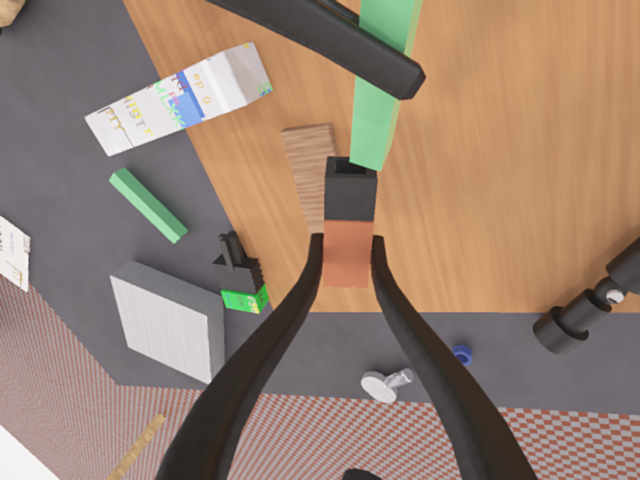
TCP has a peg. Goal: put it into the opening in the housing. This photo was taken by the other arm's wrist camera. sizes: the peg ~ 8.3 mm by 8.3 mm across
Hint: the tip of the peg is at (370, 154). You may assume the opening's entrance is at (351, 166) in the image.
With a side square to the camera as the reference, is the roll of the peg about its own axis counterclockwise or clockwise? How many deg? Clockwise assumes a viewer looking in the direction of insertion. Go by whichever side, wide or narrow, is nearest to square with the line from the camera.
12.4 degrees clockwise

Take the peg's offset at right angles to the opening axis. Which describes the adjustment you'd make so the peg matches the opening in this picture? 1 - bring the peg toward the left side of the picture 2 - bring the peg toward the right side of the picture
1

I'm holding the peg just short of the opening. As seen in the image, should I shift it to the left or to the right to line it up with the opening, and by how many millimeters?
To the left, 5.1 mm

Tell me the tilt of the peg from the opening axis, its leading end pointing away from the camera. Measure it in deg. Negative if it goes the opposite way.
+30.3

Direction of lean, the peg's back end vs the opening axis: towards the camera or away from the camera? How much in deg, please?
30.3 degrees towards

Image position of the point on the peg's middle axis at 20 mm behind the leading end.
(378, 98)

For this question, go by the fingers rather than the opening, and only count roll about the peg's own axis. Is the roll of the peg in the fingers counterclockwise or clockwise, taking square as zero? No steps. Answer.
clockwise

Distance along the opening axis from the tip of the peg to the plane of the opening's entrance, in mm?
9.7 mm

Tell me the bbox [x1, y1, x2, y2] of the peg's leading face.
[349, 137, 390, 172]

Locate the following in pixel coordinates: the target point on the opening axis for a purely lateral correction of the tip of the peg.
(352, 135)

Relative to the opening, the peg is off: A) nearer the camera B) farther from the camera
A

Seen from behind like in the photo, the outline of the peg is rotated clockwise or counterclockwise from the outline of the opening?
clockwise

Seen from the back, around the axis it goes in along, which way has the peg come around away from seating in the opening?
Clockwise

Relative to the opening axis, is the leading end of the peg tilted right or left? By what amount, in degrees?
1.4 degrees left

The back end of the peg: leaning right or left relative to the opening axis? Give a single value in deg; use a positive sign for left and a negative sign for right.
-1.4

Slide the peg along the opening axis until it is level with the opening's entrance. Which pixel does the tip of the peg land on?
(367, 187)

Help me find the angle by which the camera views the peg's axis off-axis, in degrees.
35.9

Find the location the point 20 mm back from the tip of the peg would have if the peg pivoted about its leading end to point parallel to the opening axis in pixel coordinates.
(377, 72)

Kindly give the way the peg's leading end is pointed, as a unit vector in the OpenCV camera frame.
[0.03, 0.40, 0.92]

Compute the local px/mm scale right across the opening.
3.4
